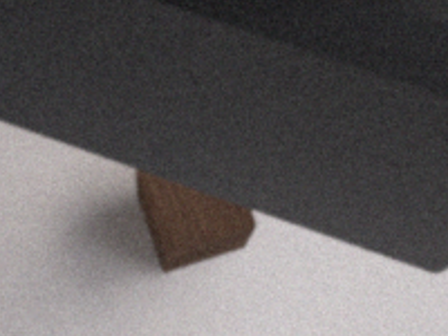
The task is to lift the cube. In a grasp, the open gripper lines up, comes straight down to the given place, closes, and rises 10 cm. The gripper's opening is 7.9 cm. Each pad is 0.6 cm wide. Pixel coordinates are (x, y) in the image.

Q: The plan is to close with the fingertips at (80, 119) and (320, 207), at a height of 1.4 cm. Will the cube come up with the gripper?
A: No
